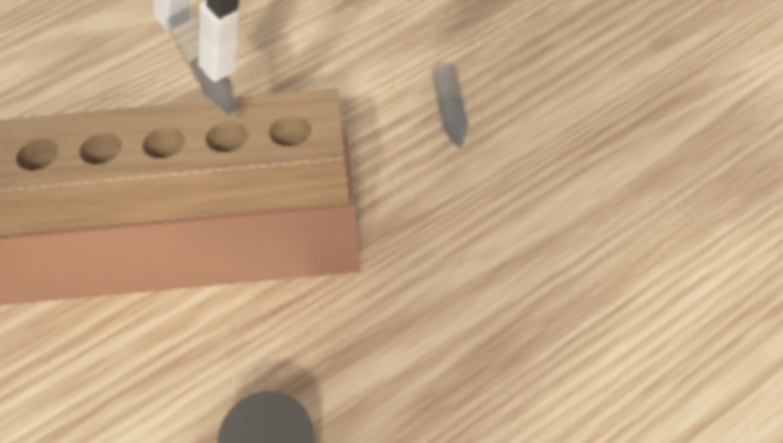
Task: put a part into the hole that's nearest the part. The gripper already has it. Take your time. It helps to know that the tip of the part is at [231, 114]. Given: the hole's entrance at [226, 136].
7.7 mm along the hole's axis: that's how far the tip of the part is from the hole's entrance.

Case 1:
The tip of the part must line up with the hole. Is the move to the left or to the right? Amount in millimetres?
2.9 mm left
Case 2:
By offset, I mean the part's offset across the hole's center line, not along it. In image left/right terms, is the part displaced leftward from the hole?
No
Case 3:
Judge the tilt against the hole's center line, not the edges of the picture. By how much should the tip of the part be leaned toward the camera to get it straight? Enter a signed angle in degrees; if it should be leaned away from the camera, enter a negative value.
-18°
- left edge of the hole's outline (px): [205, 141]
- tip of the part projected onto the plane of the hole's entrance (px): [235, 131]
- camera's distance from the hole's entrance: 34.6 cm
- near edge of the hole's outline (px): [229, 152]
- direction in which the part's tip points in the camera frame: [0.39, 0.84, 0.36]
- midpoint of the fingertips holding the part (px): [194, 42]
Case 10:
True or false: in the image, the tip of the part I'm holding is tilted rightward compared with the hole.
True
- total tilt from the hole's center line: 24 deg
